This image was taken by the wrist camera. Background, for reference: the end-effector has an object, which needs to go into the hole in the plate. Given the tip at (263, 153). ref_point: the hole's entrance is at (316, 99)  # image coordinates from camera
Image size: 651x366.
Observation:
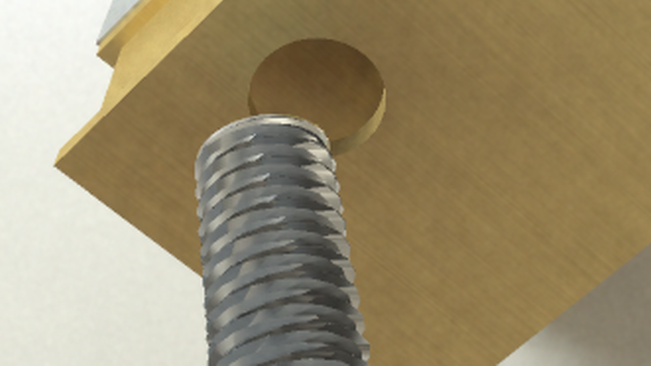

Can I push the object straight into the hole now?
No. Tilt the object's rear end 9° left and 19° to the near side, pivoting on its tip. Move the object 0.0060 m right and 0.0014 m to the near side. Then slide it straight in.
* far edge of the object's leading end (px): (259, 191)
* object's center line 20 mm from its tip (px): (285, 328)
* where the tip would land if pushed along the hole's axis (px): (267, 107)
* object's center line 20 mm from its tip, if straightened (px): (252, 284)
